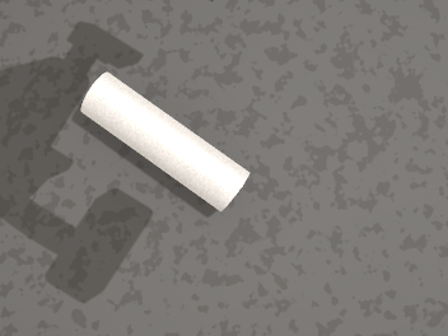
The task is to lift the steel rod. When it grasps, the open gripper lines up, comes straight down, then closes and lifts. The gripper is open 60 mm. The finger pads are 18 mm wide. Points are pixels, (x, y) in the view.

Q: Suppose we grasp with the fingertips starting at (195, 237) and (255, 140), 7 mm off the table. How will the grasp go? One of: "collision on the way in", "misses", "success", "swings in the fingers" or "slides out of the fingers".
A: success
